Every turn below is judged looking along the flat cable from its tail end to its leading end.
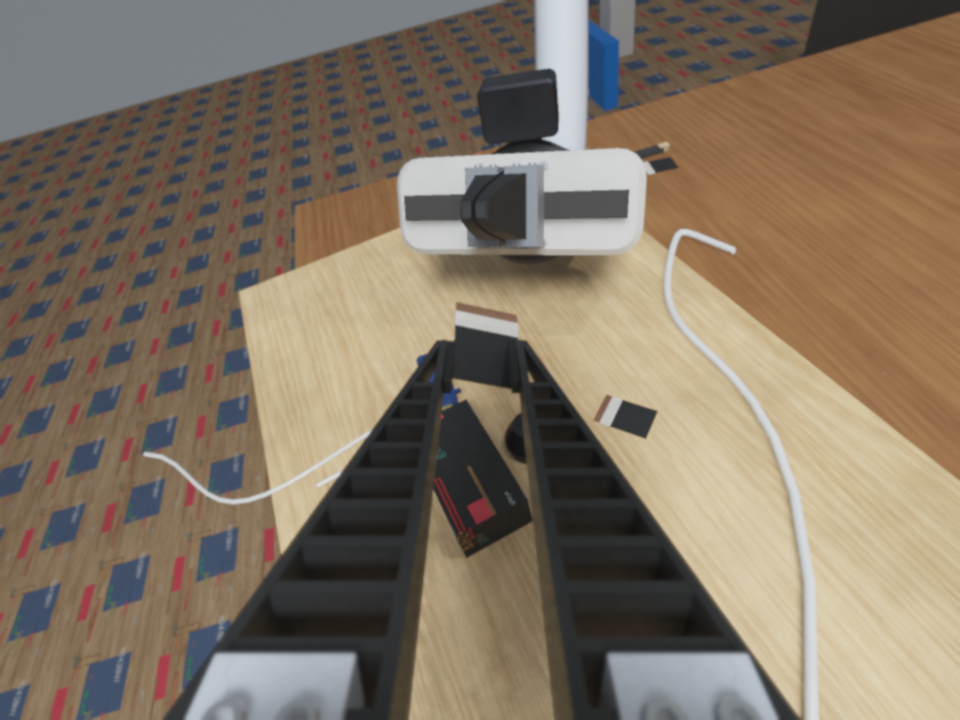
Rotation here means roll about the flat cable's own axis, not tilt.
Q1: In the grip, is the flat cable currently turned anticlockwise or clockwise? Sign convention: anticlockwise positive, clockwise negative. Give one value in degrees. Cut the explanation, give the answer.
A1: -17
